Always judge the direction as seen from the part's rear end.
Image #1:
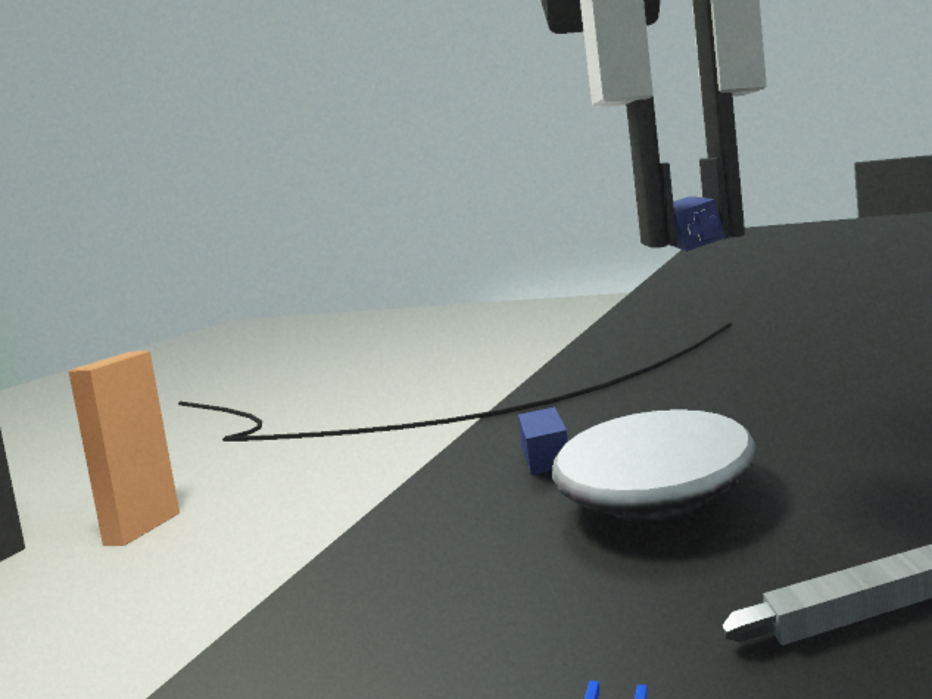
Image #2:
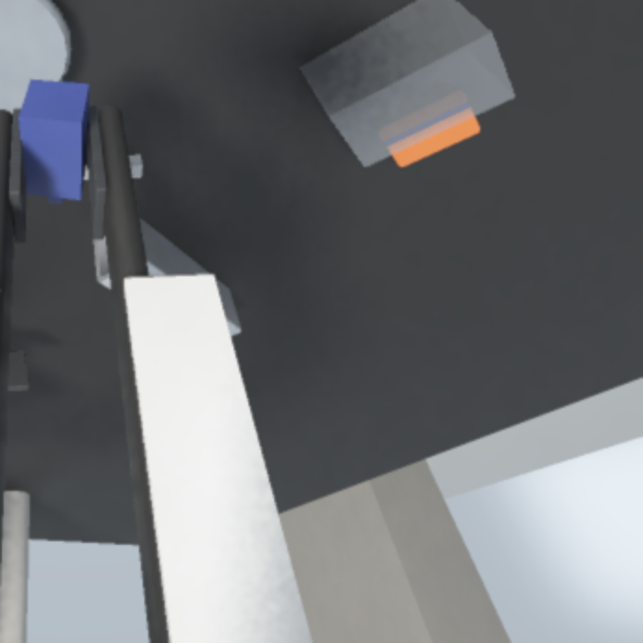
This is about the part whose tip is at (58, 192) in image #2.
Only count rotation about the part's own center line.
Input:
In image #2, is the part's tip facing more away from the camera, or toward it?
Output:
Away
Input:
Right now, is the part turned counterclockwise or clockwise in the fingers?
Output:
Clockwise
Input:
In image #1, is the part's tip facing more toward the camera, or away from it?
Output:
Toward
